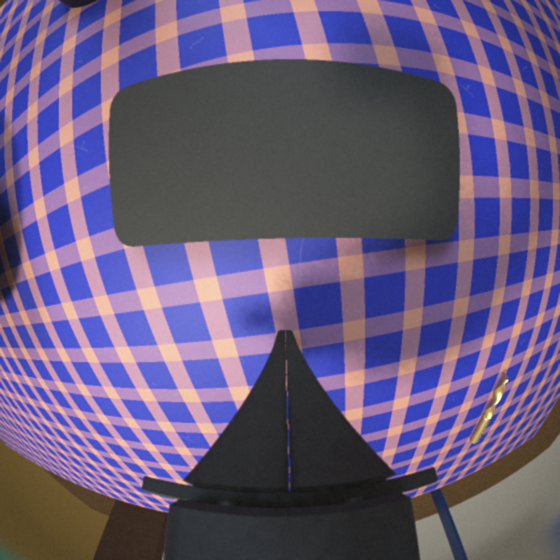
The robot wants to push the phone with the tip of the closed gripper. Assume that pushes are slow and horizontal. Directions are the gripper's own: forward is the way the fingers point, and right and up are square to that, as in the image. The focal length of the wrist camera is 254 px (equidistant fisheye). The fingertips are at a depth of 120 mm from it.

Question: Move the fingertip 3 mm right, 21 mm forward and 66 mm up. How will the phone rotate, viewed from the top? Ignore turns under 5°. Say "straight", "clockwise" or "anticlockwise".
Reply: straight

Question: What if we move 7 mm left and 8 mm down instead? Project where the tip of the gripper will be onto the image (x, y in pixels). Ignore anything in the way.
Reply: [272, 344]

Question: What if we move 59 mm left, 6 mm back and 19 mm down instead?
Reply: [179, 364]

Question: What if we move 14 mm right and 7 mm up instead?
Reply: [314, 322]
